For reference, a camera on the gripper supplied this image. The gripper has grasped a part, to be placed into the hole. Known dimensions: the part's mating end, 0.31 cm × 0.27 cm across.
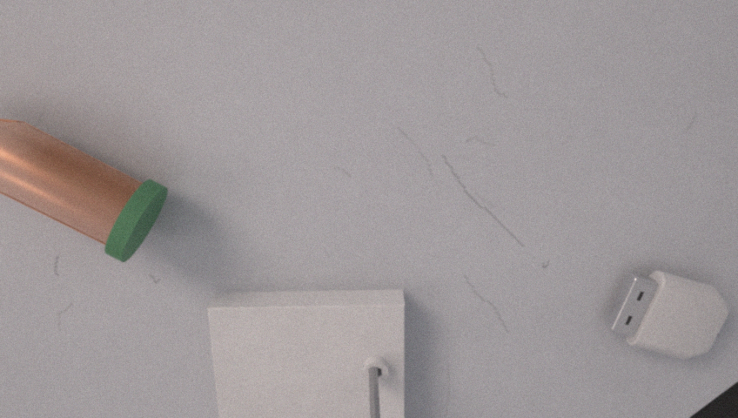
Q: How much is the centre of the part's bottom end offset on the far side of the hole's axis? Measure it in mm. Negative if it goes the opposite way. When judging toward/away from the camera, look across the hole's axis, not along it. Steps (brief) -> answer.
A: Tip at (373, 370), hole at (376, 372)
Gap along the axis ≈ 0.2 mm
Pushed straight in, it lands at (373, 370)
Its miss has a component of 2.9 px towards the camera
Scale that way ≈ 2.85 px/mm
Offset = 2.9 / 2.85 = 1.0 mm
=> -1.0
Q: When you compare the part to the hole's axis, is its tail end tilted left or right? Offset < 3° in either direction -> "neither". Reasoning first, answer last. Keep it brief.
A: Tip at (373, 370)
20 mm back along its center line: (374, 411)
If it were straight, that would be at (373, 411)
The difference has a component of 1.0 px right
At about 3.66 px/mm, that's 1.0 / 3.66 = 0.3 mm
Its tail end leans asin(0.3 / 20) = 1° that way, so its tip points left
=> neither
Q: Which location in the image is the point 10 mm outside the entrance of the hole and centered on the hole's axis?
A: (376, 392)
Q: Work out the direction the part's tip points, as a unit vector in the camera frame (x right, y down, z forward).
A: [-0.02, -0.29, 0.96]
